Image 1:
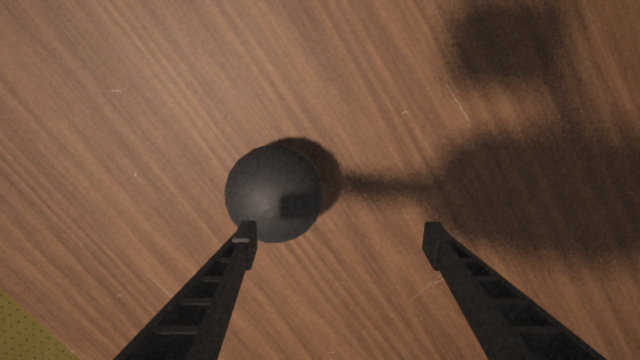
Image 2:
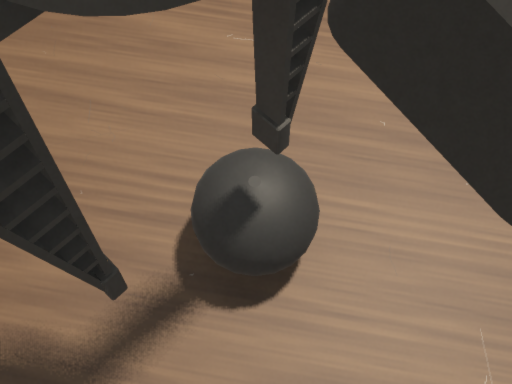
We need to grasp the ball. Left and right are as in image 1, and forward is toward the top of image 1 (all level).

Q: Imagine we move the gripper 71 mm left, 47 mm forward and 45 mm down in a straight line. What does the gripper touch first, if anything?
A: Nothing
